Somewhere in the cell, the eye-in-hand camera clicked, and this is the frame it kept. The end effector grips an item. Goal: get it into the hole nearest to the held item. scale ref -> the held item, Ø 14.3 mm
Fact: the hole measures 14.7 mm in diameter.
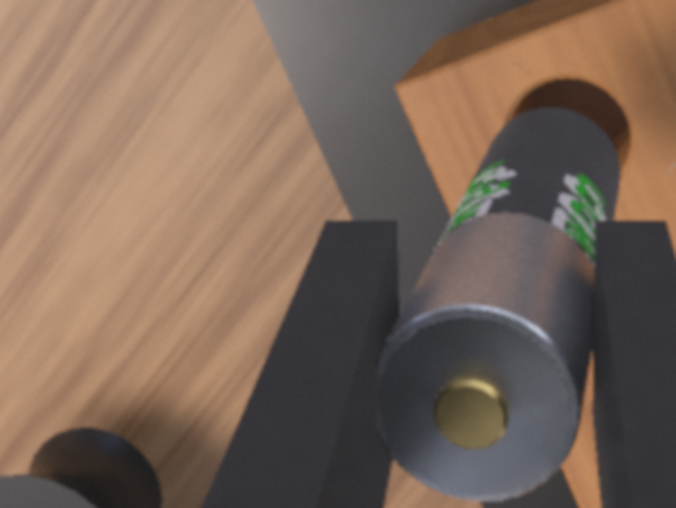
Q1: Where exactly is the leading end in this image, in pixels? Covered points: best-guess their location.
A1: (552, 172)
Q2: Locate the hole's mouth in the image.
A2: (568, 139)
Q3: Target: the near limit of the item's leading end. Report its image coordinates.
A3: (573, 110)
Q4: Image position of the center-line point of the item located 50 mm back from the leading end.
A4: (473, 407)
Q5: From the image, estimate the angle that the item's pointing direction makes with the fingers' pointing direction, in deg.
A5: 7°
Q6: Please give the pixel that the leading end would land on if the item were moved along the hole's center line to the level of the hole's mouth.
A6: (568, 126)
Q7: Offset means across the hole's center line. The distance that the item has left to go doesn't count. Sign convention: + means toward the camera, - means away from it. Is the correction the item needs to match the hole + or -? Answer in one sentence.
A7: The correction is -.
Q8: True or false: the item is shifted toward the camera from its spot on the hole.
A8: True
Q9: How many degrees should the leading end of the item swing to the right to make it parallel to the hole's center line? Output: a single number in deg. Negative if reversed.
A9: 0
